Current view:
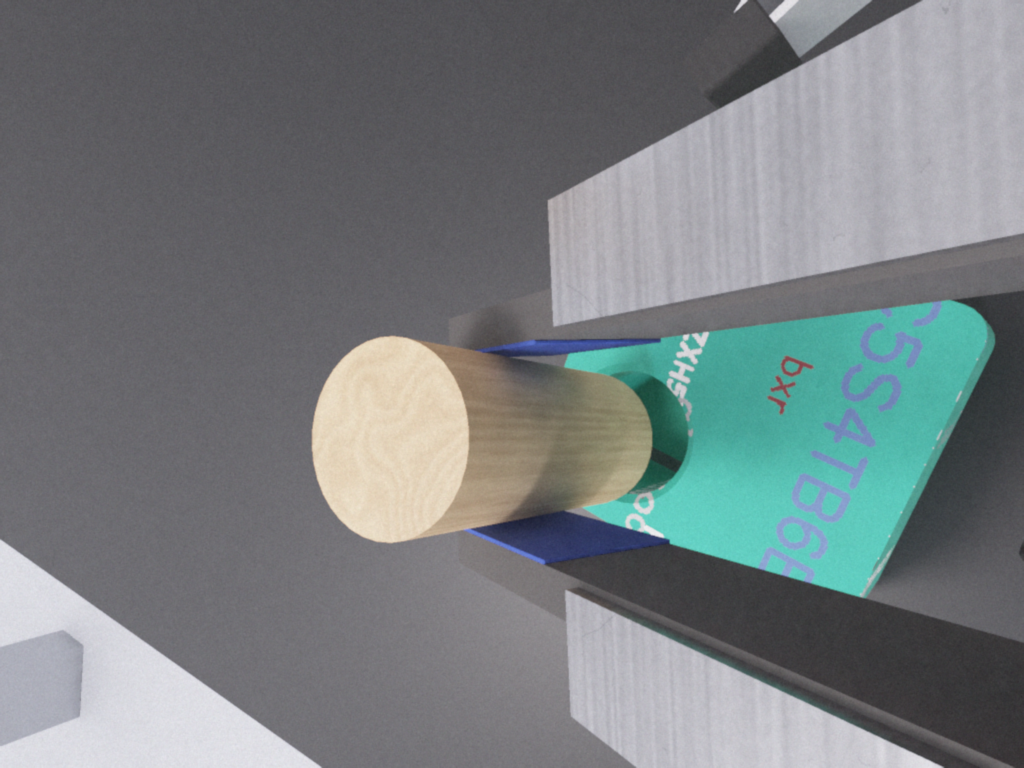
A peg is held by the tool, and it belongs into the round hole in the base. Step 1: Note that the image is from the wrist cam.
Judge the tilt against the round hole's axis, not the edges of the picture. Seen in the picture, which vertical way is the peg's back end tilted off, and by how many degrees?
Up, 4°

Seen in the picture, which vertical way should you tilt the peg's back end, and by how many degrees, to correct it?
Down, 4°

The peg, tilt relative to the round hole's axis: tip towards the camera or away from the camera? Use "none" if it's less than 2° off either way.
Away

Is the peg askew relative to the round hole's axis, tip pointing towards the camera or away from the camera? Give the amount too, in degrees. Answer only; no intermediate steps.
Away, 5°

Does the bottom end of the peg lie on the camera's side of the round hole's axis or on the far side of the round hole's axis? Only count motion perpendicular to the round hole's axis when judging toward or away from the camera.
Far side

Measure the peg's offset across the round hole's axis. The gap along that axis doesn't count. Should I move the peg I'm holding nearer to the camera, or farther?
I should move it nearer.

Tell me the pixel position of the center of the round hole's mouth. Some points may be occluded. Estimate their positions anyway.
(626, 433)

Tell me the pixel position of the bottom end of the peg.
(589, 438)

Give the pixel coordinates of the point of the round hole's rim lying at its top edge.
(615, 372)

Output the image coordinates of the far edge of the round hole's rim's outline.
(573, 442)

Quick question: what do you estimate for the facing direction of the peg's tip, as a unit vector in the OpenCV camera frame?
[0.52, 0.06, 0.85]

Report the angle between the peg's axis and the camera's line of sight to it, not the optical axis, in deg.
25°

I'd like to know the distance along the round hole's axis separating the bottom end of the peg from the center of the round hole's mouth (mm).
15 mm

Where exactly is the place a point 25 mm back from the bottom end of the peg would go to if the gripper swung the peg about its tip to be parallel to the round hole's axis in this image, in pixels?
(529, 448)

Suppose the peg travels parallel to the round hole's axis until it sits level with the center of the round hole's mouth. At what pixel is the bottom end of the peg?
(619, 433)
